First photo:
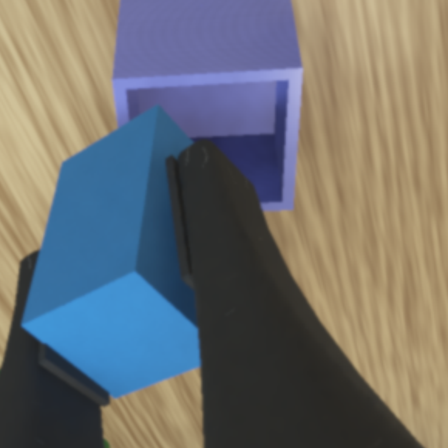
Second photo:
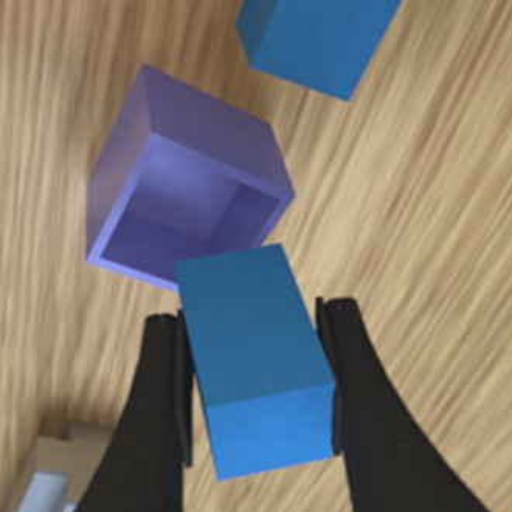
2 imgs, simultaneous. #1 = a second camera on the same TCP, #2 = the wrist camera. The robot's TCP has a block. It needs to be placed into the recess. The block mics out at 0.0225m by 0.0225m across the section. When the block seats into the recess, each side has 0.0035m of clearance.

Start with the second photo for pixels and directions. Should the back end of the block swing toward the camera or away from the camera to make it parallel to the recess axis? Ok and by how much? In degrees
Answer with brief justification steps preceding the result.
Tip at (231, 292)
30 mm back along its center line: (262, 397)
If it were straight, that would be at (253, 395)
The difference has a component of 3.7 px away from the camera
At about 3.5 px/mm, that's 3.7 / 3.5 = 1.1 mm
Its back end leans asin(1.1 / 30) = 2° that way, so its tip points toward the camera
=> Toward, 2°
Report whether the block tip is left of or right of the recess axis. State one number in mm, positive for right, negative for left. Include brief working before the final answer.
Tip at (231, 292), recess at (189, 229)
Gap along the axis ≈ 11.7 mm
Pushed straight in, it lands at (224, 259)
Its miss has a component of 29.3 px right
Scale that way ≈ 4.51 px/mm
Offset = 29.3 / 4.51 = 6.5 mm
=> 6.5
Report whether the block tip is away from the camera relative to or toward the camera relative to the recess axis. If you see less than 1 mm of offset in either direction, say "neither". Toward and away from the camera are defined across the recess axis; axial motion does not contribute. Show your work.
The second photo: tip at (231, 292), recess at (189, 229)
The first photo: tip at (147, 174), recess at (208, 148)
Let g be the gap along the axis, d the offset away from the second photo's camera, and s the offset to the right in the second photo
s ≈ 6.5 mm
In the second photo it looks 14.7 mm out along the axis: 0.58 g + 0.82 d - 0.03 s = 14.7
In the first photo it looks 4.1 mm out along the axis: 0.62 g - 0.63 d + 0.47 s = 4.1
Solving: g = 11.7 mm, d = 9.9 mm
=> Away
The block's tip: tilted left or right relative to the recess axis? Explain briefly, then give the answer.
Tip at (231, 292)
30 mm back along its center line: (262, 397)
If it were straight, that would be at (253, 395)
The difference has a component of 8.5 px right
At about 5.33 px/mm, that's 8.5 / 5.33 = 1.6 mm
Its back end leans asin(1.6 / 30) = 3° that way, so its tip points left
=> Left
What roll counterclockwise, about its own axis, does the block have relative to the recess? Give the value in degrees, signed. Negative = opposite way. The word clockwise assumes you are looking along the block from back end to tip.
34
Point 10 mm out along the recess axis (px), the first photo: (209, 182)
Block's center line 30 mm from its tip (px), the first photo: (130, 296)
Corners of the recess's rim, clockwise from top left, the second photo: (156, 146), (281, 199), (216, 297), (99, 257)
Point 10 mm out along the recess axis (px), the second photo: (193, 257)
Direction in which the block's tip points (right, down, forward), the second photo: [-0.18, -0.73, 0.66]
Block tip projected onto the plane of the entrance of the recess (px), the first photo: (149, 134)
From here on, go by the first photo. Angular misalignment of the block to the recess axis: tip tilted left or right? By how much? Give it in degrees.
Right, 4°
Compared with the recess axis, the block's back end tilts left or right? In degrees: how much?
Left, 4°
